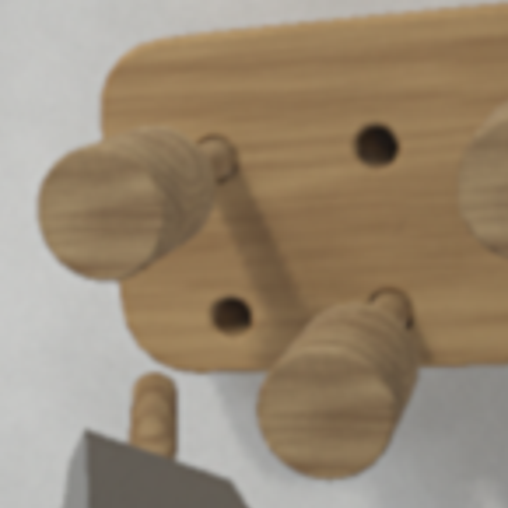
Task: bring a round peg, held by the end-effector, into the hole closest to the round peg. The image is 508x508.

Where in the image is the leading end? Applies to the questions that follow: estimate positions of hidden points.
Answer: (155, 389)
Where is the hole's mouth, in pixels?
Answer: (231, 318)
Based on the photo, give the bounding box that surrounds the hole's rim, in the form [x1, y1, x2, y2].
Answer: [211, 297, 252, 338]
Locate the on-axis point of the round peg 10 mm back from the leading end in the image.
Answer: (153, 427)
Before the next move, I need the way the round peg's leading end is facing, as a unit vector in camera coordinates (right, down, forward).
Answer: [0.05, -0.31, 0.95]
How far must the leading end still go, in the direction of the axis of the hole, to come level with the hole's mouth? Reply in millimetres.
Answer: 35.5 mm
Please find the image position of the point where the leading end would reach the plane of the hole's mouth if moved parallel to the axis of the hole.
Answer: (229, 321)
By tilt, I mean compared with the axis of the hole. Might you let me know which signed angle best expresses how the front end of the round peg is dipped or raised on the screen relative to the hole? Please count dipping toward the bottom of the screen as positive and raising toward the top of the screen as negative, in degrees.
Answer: -10°
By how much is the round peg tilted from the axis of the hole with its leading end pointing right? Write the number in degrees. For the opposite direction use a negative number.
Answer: -18
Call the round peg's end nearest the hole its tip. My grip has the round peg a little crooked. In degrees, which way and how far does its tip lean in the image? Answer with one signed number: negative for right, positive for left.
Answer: 18°
